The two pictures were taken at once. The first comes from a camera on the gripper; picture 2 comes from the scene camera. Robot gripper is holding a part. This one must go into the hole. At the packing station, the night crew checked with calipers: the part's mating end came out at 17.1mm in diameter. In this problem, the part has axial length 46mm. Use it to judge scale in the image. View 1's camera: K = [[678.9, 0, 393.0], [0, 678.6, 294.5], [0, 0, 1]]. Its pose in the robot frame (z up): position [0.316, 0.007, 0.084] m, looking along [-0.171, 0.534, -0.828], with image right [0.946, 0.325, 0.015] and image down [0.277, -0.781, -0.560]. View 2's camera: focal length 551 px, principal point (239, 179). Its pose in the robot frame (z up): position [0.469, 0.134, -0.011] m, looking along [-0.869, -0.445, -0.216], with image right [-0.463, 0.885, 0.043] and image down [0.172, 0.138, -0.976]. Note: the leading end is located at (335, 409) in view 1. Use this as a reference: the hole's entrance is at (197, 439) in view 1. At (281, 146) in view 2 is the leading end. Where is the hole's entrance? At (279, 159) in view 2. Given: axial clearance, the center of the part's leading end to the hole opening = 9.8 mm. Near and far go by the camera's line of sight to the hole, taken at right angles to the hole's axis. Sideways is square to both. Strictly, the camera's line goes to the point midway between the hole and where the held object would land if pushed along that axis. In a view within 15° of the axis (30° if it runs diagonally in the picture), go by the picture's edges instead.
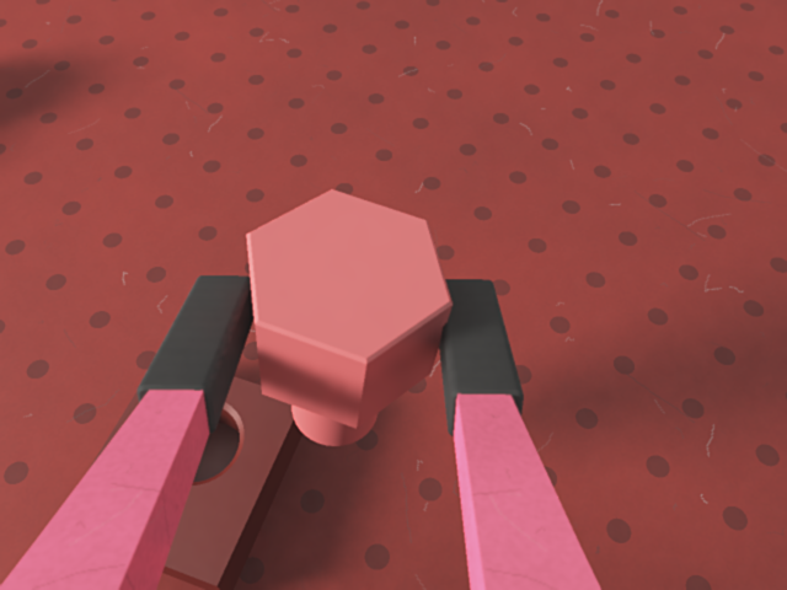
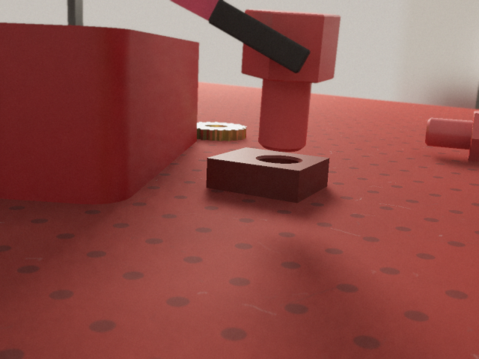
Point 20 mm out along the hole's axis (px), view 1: (172, 398)
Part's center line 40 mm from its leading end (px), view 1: (345, 292)
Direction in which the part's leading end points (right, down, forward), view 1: [-0.11, 0.58, 0.81]
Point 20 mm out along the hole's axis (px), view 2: (281, 111)
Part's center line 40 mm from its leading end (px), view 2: (291, 32)
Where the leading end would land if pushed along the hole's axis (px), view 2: (279, 173)
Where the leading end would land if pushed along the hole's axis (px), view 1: (337, 428)
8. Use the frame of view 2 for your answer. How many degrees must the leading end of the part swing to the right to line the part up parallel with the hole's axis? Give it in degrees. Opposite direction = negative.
1
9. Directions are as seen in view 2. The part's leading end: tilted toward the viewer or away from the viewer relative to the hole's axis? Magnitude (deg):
Away, 6 deg
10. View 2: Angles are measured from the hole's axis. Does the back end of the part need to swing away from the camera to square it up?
Yes
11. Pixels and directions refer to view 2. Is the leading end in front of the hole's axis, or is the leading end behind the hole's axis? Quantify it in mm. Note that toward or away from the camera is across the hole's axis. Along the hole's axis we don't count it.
In front, 29.5 mm
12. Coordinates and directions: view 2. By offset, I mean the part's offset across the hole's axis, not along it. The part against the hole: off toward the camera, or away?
toward the camera
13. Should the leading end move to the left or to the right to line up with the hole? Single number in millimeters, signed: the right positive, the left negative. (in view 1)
-28.0
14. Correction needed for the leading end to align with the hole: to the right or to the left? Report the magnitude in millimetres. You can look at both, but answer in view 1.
Left, 28.0 mm
